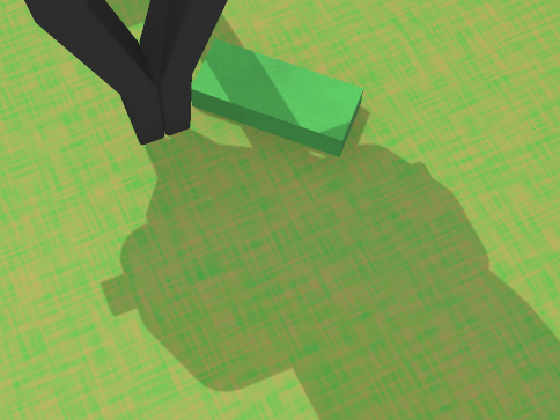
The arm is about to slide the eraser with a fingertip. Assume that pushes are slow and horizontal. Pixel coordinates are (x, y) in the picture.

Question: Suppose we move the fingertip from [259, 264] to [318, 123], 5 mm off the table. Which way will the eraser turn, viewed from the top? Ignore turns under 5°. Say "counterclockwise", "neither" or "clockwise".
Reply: counterclockwise
